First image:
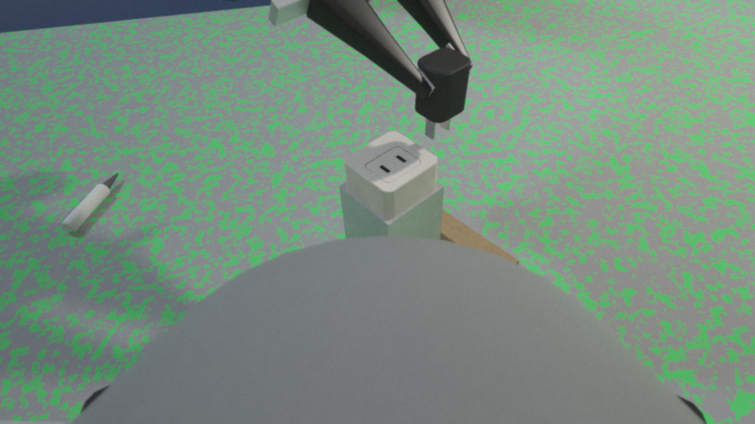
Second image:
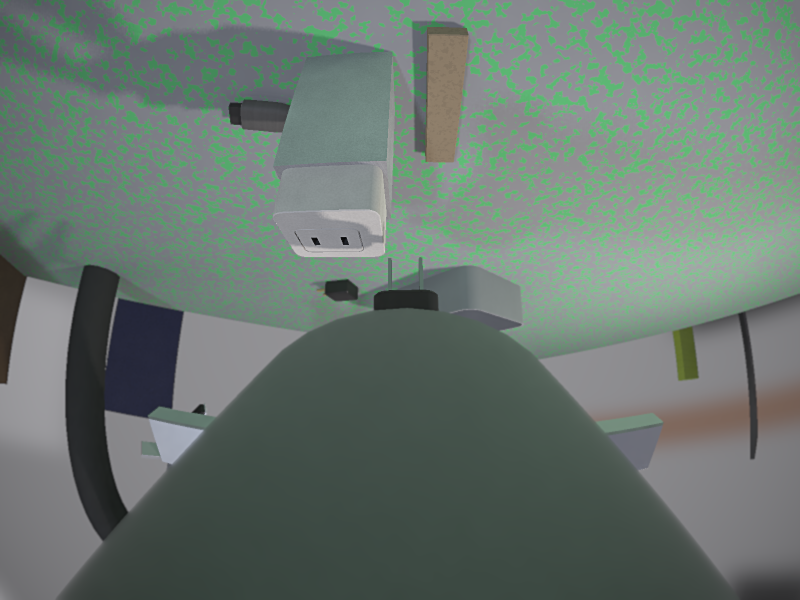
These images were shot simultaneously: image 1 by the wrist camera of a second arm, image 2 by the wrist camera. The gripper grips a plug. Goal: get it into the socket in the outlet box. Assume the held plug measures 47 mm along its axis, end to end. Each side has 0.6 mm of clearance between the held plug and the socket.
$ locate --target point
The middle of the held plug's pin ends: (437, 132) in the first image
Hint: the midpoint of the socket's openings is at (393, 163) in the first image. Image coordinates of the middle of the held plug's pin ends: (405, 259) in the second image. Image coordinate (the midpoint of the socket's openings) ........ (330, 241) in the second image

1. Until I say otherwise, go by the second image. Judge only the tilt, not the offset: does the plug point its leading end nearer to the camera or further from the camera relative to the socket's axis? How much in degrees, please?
1 deg nearer
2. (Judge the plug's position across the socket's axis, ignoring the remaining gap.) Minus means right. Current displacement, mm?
-32.1 mm
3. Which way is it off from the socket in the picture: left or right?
Right
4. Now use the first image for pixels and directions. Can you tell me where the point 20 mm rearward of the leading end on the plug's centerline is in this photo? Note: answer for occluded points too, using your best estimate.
(439, 104)
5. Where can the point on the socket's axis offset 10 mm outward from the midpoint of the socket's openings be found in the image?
(392, 150)
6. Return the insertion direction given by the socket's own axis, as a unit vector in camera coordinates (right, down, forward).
[0.03, 0.69, 0.72]
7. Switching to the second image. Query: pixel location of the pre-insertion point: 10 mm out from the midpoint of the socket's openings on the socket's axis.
(327, 262)
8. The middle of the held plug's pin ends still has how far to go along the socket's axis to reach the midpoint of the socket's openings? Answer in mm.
7.1 mm
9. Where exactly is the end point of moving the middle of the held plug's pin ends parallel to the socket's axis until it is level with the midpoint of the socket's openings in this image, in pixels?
(405, 244)
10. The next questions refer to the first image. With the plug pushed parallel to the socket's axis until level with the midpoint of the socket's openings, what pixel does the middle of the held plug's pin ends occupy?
(436, 142)
